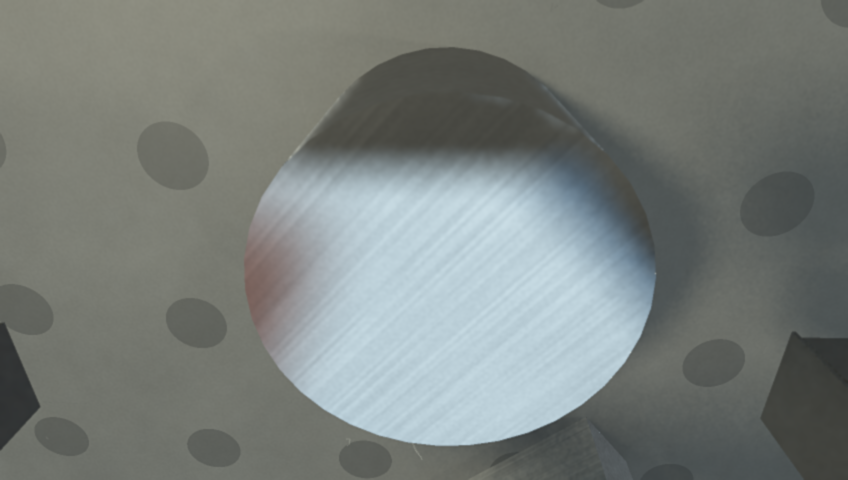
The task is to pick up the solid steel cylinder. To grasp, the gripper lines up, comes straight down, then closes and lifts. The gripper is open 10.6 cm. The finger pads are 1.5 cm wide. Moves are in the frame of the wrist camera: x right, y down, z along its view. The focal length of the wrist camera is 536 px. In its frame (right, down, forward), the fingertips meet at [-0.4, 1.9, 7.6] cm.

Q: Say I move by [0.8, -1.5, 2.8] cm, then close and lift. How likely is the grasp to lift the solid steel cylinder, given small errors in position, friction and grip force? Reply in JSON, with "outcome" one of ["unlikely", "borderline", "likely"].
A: {"outcome": "likely"}

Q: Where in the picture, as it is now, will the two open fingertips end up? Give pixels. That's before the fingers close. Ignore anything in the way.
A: [171, 256] and [720, 260]

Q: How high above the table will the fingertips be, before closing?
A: 3.1 cm

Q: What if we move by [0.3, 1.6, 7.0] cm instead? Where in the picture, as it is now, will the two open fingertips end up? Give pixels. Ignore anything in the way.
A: [223, 364] and [614, 369]
